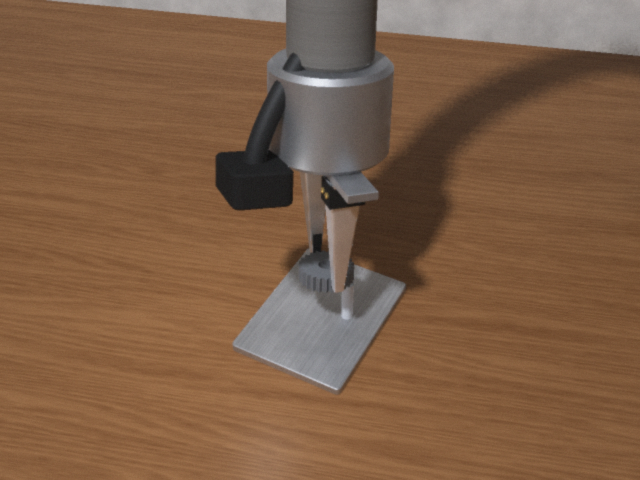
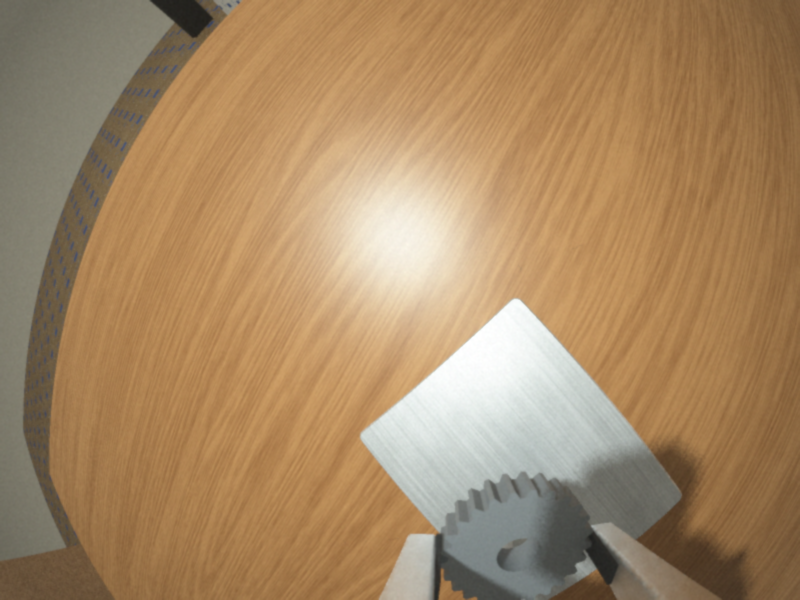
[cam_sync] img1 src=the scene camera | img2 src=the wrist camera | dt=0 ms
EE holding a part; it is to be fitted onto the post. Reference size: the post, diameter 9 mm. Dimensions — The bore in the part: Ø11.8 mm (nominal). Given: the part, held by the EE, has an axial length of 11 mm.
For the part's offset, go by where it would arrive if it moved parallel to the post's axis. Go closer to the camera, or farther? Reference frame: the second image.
Farther.
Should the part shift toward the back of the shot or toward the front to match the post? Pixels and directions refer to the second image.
Toward the back
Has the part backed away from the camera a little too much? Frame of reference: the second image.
No
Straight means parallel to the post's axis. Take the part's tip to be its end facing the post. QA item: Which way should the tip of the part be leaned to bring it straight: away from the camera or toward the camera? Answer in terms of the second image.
The tip should be leaned 6° away from the camera.
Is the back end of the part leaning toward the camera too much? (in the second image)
No
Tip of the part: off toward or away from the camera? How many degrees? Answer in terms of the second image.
Toward, 6°
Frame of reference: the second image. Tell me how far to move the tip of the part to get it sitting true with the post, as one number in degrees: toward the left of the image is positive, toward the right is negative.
-11°
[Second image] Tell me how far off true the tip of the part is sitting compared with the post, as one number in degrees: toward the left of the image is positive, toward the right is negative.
11°
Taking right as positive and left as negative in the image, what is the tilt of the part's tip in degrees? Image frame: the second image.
-11°
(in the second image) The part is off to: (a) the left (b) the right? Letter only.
b
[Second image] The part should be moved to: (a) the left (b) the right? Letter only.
a
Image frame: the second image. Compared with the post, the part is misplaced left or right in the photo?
Right
